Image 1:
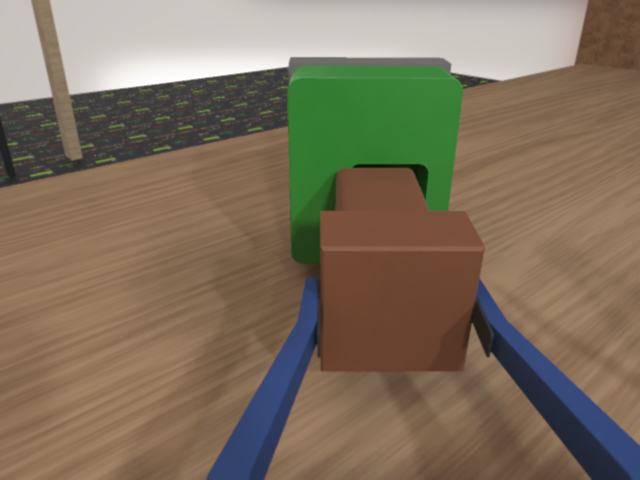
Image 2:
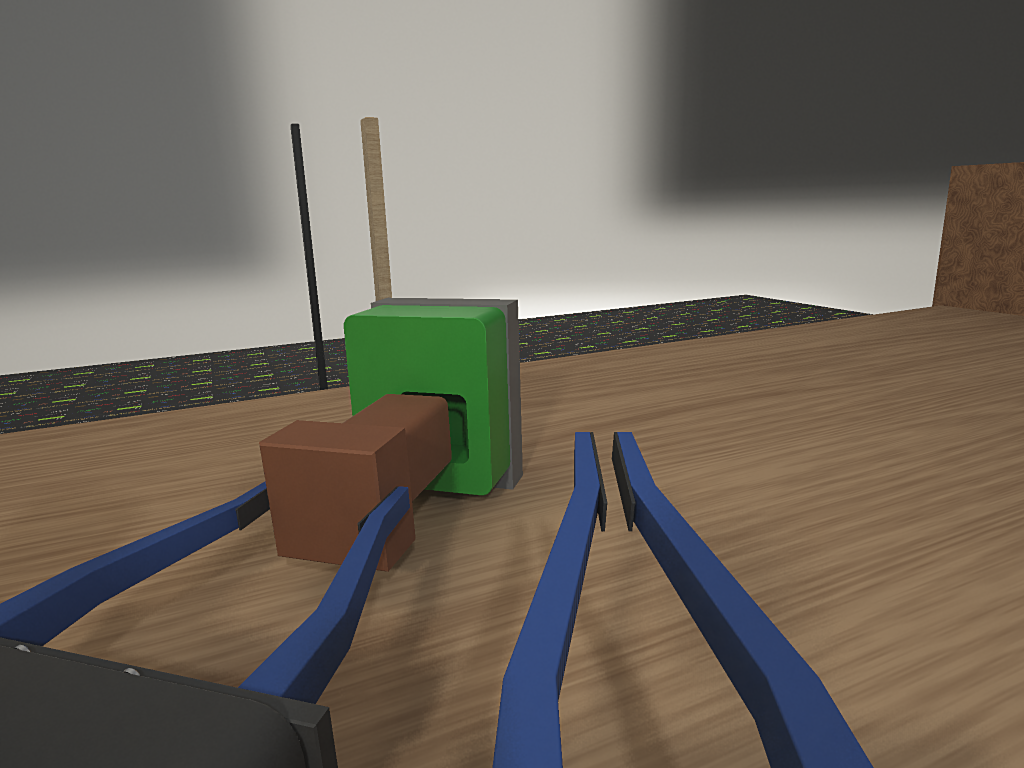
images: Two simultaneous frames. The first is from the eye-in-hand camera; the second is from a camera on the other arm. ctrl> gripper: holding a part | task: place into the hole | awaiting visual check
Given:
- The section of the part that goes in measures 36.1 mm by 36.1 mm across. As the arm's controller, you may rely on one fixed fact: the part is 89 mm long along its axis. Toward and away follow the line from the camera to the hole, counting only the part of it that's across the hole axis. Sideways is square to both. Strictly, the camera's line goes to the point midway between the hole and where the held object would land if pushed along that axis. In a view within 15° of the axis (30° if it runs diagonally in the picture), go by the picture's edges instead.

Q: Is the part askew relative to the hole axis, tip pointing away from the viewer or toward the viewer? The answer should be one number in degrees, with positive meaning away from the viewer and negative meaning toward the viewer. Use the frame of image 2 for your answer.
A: -1
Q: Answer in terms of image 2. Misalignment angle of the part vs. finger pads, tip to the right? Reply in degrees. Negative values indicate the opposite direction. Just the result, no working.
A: 0
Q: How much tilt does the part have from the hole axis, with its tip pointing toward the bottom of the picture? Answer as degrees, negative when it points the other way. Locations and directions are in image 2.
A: -1
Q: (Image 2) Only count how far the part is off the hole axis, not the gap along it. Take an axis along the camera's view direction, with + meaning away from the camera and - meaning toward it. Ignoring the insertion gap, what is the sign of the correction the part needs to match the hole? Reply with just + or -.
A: -
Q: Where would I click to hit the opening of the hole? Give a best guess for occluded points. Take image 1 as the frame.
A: (387, 200)
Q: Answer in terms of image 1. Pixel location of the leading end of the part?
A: (373, 202)
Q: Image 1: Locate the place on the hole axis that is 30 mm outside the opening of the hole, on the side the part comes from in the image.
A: (395, 227)
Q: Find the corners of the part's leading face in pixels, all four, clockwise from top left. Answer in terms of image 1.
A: (338, 169), (412, 169), (406, 233), (337, 233)
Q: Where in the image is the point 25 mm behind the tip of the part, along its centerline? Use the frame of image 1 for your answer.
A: (378, 226)
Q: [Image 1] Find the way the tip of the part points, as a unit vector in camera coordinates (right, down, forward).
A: [0.00, -0.48, 0.88]
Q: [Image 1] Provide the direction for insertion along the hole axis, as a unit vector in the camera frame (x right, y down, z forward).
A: [0.00, -0.45, 0.89]
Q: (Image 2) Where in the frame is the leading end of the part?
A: (417, 428)
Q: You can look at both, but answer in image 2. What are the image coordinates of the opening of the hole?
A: (433, 427)
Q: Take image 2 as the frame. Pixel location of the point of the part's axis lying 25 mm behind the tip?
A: (395, 446)
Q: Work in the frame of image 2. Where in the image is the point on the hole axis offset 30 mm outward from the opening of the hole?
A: (408, 448)
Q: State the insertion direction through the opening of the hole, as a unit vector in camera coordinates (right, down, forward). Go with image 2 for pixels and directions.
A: [0.29, -0.26, 0.92]
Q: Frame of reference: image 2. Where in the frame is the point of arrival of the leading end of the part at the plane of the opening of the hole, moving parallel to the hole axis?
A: (421, 425)
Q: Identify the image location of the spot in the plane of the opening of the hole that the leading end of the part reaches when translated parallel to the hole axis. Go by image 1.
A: (372, 199)
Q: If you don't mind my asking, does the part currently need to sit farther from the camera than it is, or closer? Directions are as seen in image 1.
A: farther
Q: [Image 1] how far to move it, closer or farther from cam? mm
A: farther, 2.7 mm
